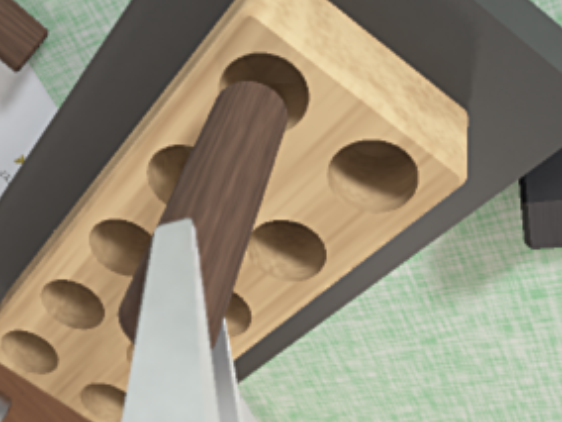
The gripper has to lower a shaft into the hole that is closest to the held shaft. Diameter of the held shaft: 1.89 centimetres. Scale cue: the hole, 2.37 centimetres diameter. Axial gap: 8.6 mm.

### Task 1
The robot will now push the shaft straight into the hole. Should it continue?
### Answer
Yes. It's lined up and straight, so push it straight in.
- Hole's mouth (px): (263, 95)
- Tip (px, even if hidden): (250, 113)
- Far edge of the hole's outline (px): (248, 131)
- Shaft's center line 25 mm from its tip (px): (228, 169)
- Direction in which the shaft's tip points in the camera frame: [0.28, -0.63, 0.72]
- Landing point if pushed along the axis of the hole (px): (257, 96)
